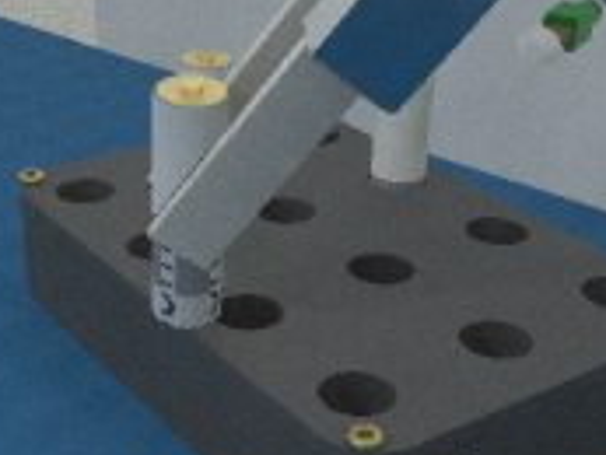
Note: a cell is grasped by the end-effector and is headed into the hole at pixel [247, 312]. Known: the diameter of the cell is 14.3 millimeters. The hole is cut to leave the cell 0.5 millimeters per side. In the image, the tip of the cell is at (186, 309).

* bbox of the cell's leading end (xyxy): [153, 289, 220, 329]
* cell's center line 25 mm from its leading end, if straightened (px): (186, 200)
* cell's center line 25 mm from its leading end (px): (189, 207)
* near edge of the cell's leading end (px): (185, 329)
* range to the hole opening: 24.6 cm
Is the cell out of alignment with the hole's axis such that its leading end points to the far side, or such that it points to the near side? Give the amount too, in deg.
6 deg to the far side
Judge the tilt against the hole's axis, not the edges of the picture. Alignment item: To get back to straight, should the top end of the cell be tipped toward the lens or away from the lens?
The top end should be tipped 6° away from the lens.
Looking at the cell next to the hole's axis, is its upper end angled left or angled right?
right
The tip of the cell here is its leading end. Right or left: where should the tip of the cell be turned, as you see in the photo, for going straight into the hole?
right
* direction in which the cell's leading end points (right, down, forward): [-0.05, 0.77, 0.63]
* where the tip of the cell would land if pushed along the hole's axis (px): (186, 312)
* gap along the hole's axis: 0.9 mm
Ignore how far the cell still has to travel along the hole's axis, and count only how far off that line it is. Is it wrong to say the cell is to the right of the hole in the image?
Yes
